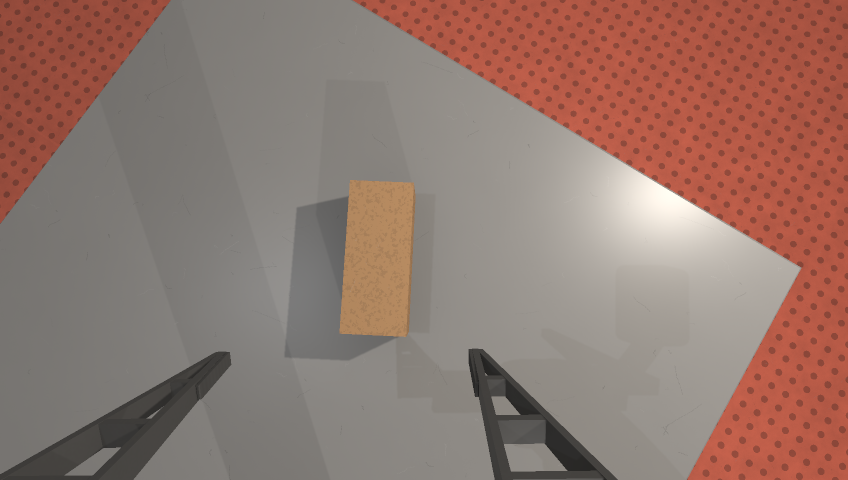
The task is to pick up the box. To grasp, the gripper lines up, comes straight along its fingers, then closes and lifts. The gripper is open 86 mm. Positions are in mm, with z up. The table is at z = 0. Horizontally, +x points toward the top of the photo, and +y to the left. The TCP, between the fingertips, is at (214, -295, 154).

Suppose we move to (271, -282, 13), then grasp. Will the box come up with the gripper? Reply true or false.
true

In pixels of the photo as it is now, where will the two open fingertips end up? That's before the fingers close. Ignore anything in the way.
(306, 245) and (430, 244)
